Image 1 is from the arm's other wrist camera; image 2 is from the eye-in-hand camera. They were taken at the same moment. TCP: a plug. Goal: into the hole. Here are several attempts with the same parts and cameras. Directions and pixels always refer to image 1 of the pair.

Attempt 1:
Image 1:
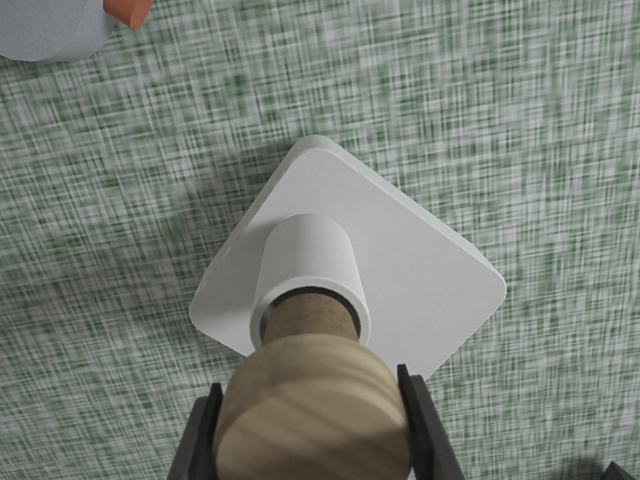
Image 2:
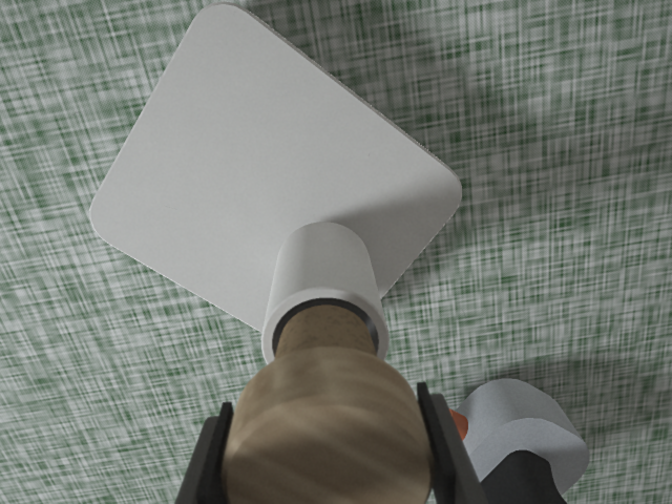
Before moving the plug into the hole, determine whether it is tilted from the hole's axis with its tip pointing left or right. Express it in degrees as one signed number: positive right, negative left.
0

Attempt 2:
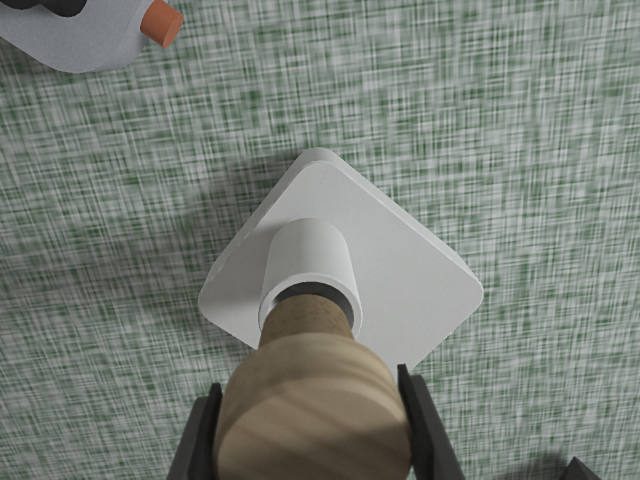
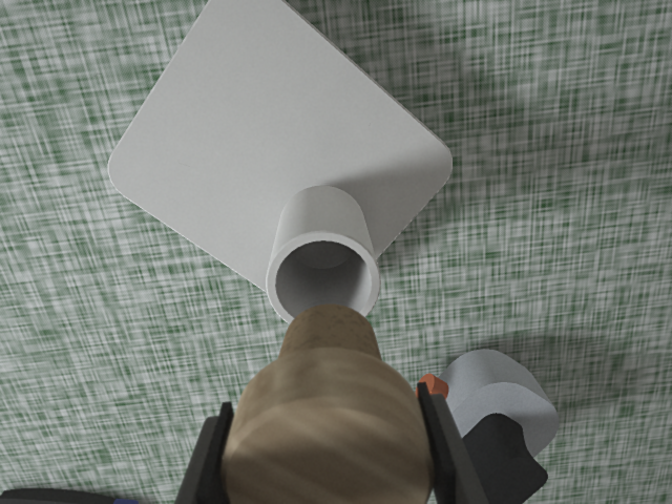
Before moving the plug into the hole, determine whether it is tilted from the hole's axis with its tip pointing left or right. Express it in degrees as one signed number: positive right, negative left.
-2
